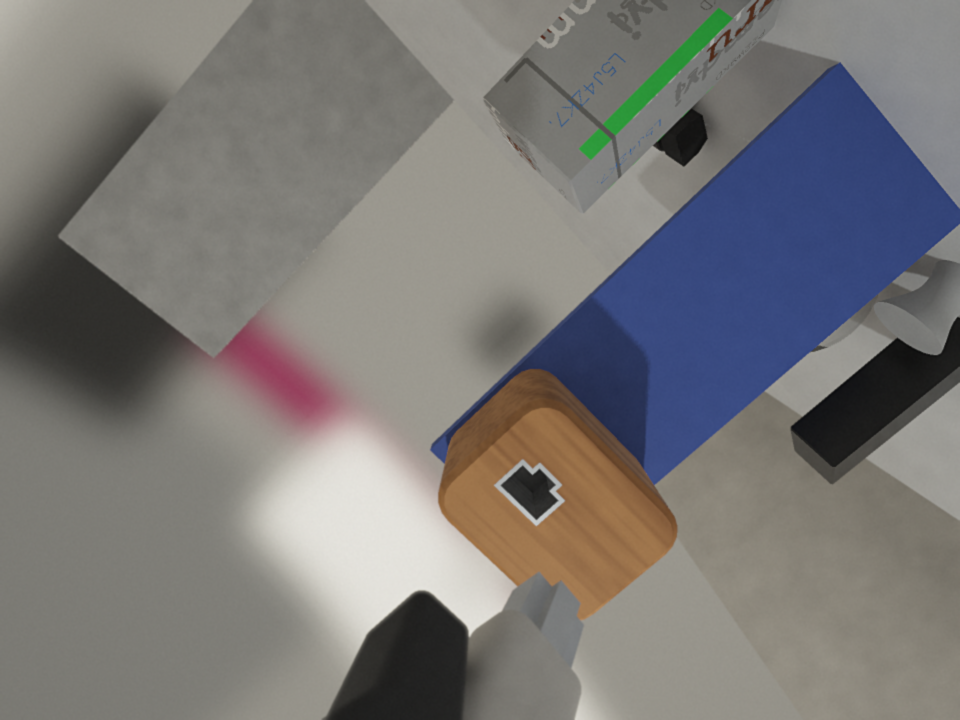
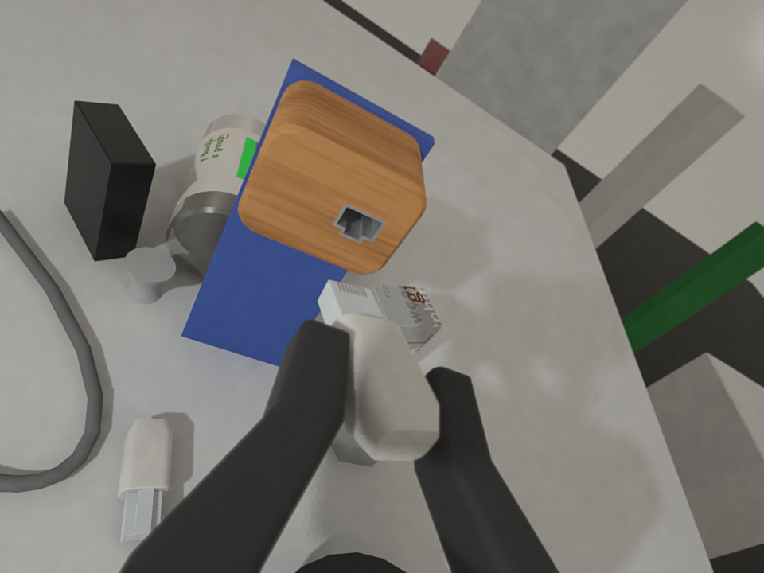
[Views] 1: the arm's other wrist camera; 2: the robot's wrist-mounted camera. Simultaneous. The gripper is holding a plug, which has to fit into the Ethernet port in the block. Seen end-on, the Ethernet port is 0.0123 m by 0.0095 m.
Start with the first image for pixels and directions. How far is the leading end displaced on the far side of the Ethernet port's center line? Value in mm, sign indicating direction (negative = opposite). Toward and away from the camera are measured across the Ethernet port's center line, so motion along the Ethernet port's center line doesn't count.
5.0
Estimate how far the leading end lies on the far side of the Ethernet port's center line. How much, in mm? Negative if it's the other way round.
5.0
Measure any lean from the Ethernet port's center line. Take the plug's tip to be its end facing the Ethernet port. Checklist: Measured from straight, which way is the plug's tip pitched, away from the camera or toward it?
The tip is pitched 4° away from the camera.
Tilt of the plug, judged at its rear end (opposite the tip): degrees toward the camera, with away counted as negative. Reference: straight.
4°
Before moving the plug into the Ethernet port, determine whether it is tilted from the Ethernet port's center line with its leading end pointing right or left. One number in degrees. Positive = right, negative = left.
18
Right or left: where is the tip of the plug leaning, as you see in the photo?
right
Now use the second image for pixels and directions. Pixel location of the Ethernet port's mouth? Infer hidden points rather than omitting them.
[359, 223]
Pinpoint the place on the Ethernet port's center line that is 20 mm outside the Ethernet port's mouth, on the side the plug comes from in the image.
[357, 266]
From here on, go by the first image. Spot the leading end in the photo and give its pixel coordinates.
[548, 606]
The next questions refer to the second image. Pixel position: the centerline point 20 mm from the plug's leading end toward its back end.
[367, 352]
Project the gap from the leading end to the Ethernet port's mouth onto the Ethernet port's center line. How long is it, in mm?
35.6 mm
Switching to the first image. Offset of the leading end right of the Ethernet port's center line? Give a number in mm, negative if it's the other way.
0.4
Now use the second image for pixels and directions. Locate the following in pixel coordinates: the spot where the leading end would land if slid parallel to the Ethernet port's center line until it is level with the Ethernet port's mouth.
[350, 211]
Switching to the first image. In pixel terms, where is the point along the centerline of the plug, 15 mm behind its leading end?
[524, 662]
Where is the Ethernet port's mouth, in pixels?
[529, 492]
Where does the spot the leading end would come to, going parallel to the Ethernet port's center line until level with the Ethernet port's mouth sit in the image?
[534, 512]
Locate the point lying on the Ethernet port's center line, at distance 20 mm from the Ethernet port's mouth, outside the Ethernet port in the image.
[535, 535]
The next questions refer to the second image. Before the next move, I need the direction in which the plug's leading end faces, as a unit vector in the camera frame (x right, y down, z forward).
[-0.31, -0.61, 0.73]
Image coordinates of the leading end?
[343, 294]
